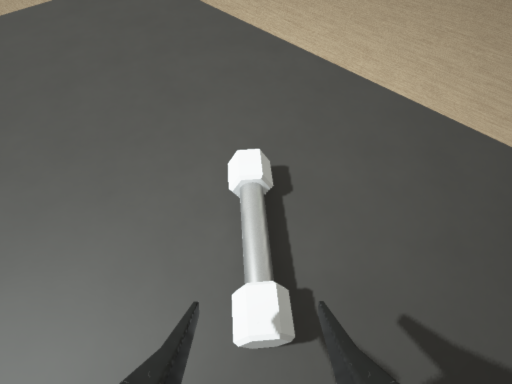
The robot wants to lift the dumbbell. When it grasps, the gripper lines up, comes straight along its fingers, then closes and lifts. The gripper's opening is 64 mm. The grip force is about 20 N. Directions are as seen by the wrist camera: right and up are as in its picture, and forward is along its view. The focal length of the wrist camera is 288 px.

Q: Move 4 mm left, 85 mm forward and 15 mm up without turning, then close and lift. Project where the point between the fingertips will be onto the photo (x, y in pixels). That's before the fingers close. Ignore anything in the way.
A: [252, 249]

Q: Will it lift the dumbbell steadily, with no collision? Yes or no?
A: No
